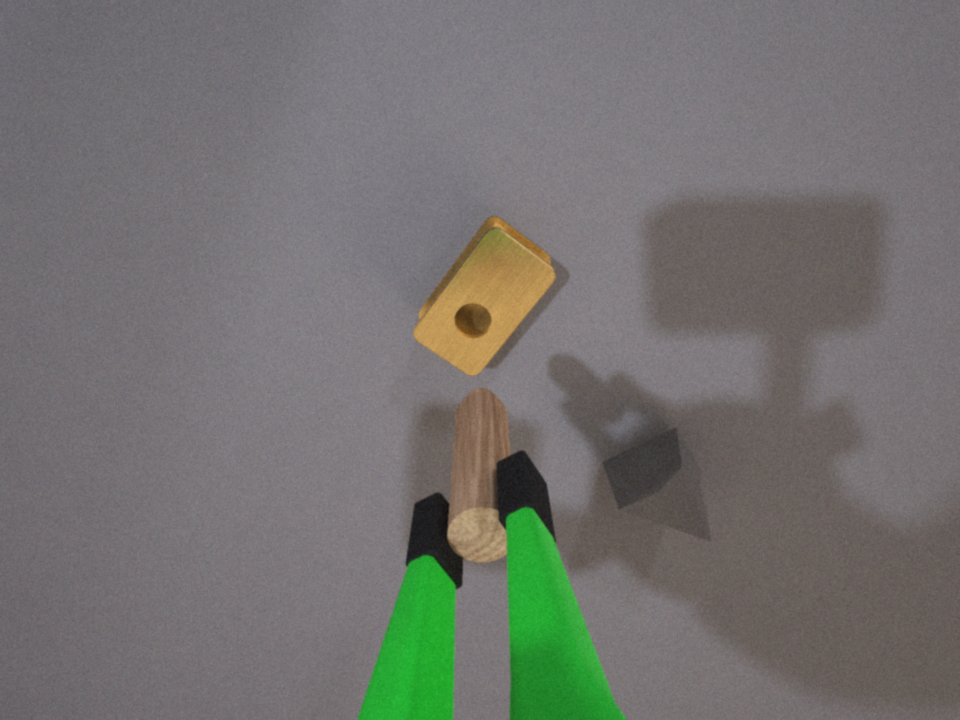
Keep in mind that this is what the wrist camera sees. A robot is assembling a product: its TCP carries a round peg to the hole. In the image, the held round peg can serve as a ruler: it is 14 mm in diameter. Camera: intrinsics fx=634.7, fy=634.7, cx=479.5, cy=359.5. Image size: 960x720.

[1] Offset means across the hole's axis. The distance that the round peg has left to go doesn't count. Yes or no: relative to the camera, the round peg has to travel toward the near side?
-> No
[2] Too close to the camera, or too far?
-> Too close.
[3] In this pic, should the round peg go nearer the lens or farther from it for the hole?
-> Farther
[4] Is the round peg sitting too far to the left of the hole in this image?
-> No
